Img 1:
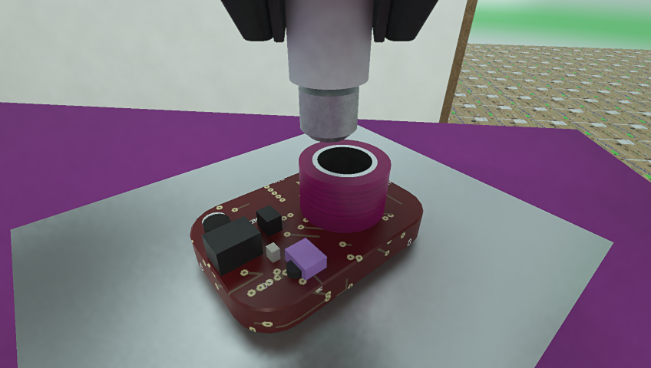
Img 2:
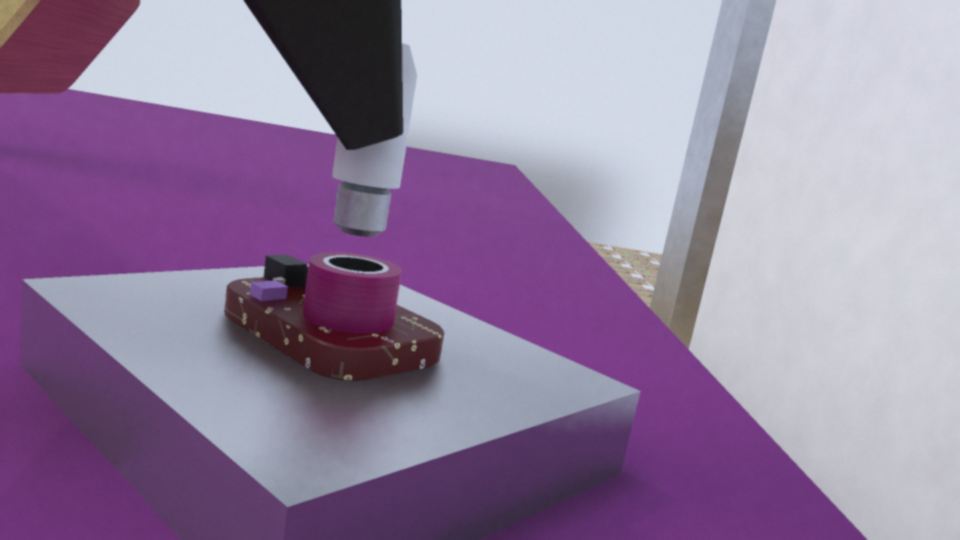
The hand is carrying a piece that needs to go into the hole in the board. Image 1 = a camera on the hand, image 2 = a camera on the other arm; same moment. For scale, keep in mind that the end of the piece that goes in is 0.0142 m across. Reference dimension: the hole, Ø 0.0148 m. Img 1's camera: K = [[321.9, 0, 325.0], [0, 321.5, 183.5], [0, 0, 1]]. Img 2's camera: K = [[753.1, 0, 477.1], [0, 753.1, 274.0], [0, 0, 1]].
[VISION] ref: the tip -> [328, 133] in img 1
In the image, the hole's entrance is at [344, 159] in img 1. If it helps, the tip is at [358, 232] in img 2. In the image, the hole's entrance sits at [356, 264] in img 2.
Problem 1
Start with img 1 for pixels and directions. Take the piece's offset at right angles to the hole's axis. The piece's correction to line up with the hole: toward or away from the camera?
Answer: Away
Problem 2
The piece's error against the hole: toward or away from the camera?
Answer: Toward
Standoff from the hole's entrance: 0.78 cm
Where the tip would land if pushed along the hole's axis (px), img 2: [354, 260]
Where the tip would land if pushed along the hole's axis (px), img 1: [327, 160]
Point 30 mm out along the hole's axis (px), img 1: [352, 38]
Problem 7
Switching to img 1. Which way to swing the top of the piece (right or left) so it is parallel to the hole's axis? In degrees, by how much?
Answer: 1.2° right
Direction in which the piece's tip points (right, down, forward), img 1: [0.00, 0.83, 0.55]
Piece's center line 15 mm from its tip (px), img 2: [366, 177]
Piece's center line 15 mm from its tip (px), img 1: [328, 73]
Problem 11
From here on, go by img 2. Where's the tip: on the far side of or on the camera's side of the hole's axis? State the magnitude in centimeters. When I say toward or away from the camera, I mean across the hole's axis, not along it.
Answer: 0.45 cm to the far side
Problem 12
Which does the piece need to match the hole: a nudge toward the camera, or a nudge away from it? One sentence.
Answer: It needs a nudge toward the camera.
